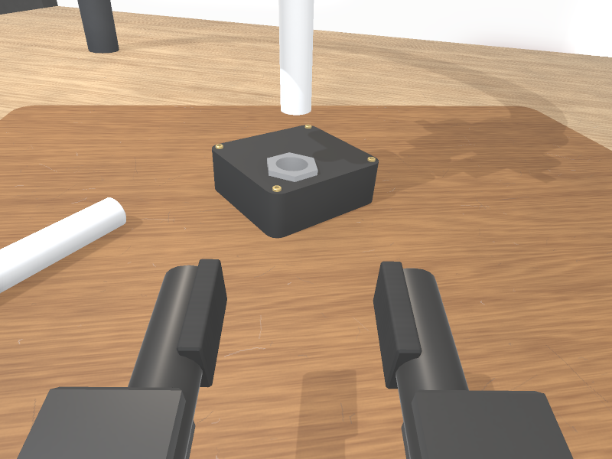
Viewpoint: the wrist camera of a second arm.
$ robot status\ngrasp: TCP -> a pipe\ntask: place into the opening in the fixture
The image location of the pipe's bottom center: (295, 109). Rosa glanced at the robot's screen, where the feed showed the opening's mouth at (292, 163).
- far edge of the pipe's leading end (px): (296, 104)
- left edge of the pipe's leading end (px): (280, 109)
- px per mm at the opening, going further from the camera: 0.8
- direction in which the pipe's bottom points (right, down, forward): [-0.02, 0.81, 0.58]
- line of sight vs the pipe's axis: 71 deg
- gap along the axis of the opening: 30 mm
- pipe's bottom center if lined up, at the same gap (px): (293, 113)
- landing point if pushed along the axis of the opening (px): (293, 159)

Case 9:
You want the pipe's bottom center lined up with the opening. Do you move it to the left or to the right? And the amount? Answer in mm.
left, 1 mm

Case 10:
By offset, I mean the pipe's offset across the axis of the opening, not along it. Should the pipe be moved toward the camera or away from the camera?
toward the camera

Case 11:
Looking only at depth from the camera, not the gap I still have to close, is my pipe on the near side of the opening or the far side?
It's on the far side.
